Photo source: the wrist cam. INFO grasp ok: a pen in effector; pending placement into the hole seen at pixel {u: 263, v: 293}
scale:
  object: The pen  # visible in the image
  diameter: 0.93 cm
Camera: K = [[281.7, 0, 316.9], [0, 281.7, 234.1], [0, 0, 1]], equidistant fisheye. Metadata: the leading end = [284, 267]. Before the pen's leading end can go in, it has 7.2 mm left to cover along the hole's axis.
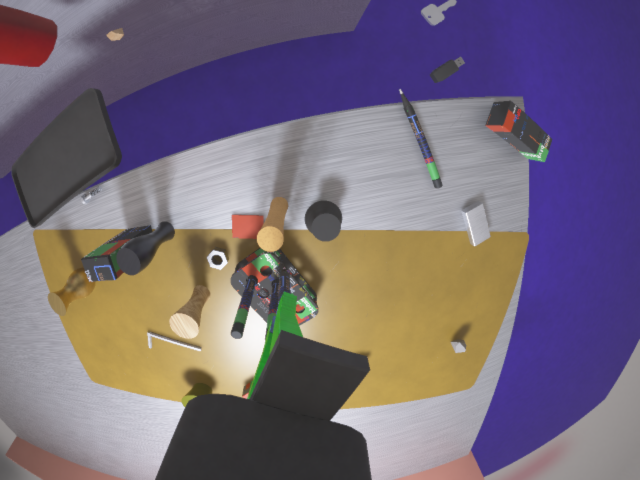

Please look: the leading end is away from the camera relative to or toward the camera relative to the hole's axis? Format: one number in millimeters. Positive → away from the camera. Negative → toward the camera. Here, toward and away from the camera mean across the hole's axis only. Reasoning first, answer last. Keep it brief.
Leading end at [284, 267], hole at [263, 293]
Gap along the axis ≈ 7.2 mm
Pushed straight in, it lands at [284, 264]
Its miss has a component of 32.2 px toward the camera
Scale that way ≈ 0.91 px/mm
Offset = 32.2 / 0.91 = 35.4 mm
Final answer: -35.4
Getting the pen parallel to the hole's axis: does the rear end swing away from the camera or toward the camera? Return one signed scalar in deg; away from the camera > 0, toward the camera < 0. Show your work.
If it were straight, the pen would be seen about 26° from end-on
It's seen about 23° from end-on
Its rear end leans 26 - 23 = 3° toward the camera, so its leading end points away from the camera
Final answer: 3
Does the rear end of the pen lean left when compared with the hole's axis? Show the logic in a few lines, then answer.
Leading end at [284, 267]
30 mm back along its center line: [284, 282]
If it were straight, that would be at [282, 283]
The difference has a component of 1.3 px right
At about 1.22 px/mm, that's 1.3 / 1.22 = 1.1 mm
Its rear end leans asin(1.1 / 30) = 2° that way, so its leading end points left
Final answer: No
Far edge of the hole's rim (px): [262, 298]
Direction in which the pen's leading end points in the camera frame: [-0.11, -0.28, 0.95]
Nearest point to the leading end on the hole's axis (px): [262, 297]
